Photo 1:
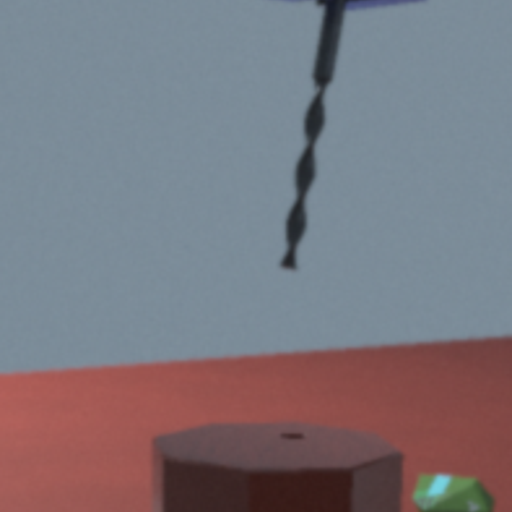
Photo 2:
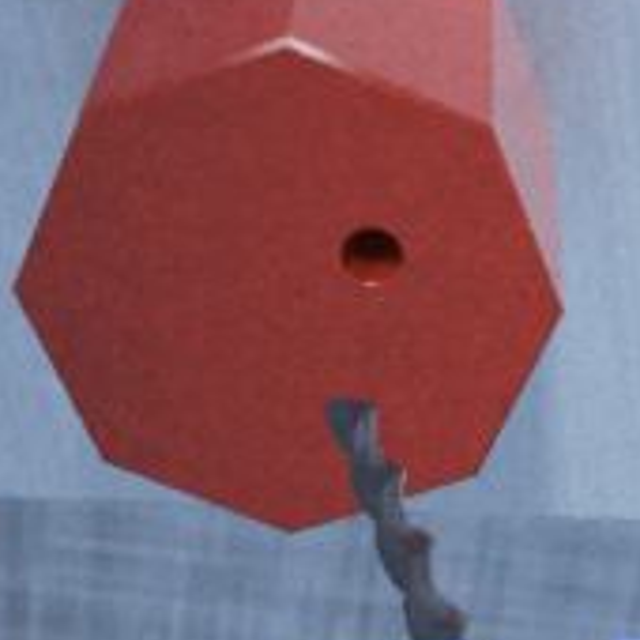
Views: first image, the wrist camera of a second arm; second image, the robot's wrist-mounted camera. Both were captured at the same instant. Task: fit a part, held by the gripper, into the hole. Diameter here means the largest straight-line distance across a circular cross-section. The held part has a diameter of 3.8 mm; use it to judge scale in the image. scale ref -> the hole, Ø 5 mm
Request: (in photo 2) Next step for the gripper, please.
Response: Tilt the part's rear end 13° to the left and 4° away from the viewer, pivoting on its leading end. Move the part 2.7 mm away from the viewer. Then push it straight in.
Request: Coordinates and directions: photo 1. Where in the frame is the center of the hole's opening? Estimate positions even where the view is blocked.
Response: [293, 435]
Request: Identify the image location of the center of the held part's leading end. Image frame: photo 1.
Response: [288, 268]
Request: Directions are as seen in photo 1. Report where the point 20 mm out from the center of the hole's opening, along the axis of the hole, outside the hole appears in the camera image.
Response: [296, 327]
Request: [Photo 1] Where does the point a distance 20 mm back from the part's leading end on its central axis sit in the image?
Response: [307, 159]
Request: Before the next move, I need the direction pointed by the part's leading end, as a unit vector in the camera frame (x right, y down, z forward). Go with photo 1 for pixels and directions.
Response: [-0.18, 0.98, -0.01]
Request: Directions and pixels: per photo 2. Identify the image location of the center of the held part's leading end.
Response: [350, 408]
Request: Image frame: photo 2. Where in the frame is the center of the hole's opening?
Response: [372, 256]
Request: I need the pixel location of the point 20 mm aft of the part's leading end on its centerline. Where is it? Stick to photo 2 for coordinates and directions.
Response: [406, 545]
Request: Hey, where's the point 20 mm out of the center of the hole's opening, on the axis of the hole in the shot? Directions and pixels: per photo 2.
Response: [360, 372]
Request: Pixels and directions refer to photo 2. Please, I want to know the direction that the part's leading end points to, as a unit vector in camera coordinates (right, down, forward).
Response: [-0.25, -0.50, 0.83]
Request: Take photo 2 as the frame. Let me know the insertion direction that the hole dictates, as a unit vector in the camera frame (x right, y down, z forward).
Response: [-0.02, -0.56, 0.83]
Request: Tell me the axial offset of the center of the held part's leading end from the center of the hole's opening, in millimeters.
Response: 30.4
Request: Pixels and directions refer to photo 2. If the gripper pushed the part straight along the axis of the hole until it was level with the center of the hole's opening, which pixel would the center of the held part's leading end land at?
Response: [369, 226]
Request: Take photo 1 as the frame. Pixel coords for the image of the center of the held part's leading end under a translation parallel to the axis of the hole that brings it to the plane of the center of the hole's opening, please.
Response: [284, 433]
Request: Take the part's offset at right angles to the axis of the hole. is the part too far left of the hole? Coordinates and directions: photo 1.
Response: yes
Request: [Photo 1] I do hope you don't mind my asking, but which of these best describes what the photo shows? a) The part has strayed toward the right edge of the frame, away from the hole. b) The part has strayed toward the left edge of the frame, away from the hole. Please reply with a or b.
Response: b
